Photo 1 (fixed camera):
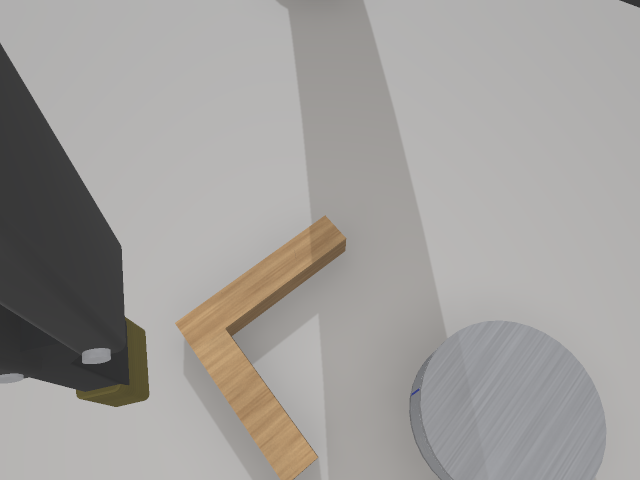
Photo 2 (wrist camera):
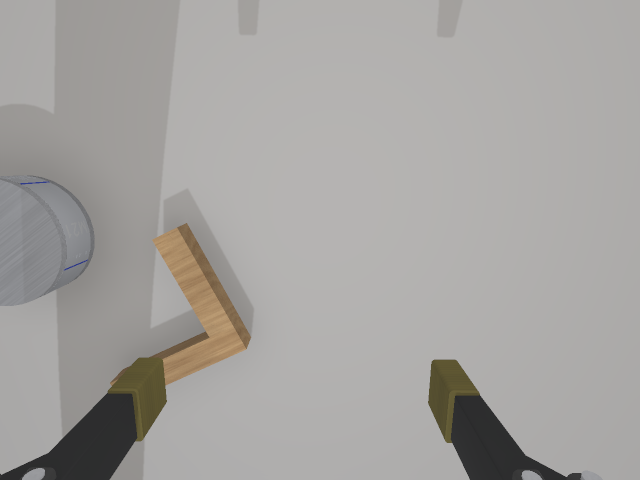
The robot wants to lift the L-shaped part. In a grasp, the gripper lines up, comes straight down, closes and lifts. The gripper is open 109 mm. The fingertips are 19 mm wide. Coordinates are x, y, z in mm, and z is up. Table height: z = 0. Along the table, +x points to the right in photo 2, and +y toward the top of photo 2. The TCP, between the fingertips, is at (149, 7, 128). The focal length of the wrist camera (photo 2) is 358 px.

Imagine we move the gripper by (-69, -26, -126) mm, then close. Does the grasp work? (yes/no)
yes
